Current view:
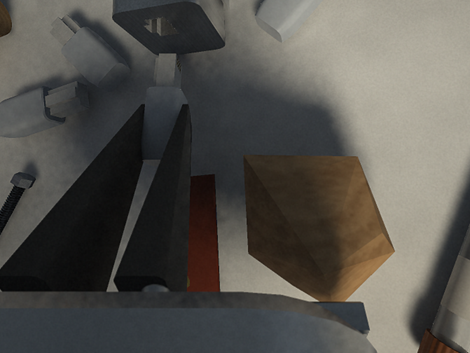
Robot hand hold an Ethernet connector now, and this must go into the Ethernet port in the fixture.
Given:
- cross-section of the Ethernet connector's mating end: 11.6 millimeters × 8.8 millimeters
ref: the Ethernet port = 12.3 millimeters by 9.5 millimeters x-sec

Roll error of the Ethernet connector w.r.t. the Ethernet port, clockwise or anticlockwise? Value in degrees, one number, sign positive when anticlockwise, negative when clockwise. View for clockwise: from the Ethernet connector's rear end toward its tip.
-11

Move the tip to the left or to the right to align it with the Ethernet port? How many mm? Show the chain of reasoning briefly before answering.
Tip at (171, 60), Ethernet port at (162, 27)
Gap along the axis ≈ 8.7 mm
Pushed straight in, it lands at (171, 40)
Its miss has a component of 8.9 px to the right
Scale that way ≈ 2.62 px/mm
Offset = 8.9 / 2.62 = 3.4 mm
=> 3.4 mm left

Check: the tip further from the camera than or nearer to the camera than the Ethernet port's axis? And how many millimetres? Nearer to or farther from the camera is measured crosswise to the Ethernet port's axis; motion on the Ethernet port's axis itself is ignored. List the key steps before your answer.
Tip at (171, 60), Ethernet port at (162, 27)
Gap along the axis ≈ 8.7 mm
Pushed straight in, it lands at (171, 40)
Its miss has a component of 12.6 px further from the camera
Scale that way ≈ 1.18 px/mm
Offset = 12.6 / 1.18 = 10.7 mm
=> 10.7 mm further

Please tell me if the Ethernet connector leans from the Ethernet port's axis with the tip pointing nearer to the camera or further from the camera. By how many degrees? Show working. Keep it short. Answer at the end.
If it were straight, the Ethernet connector would be seen about 67° from end-on
It's seen about 63° from end-on
Its rear end leans 67 - 63 = 4° nearer to the camera, so its tip points further from the camera
=> 4° further

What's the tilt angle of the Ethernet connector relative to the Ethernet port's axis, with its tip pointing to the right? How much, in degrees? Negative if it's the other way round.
4

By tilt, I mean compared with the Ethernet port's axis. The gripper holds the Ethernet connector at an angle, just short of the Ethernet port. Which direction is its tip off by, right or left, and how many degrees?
Right, 4 degrees
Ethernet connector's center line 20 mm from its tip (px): (167, 106)
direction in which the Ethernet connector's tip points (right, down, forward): [0.00, -0.95, 0.32]
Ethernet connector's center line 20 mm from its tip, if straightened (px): (171, 107)
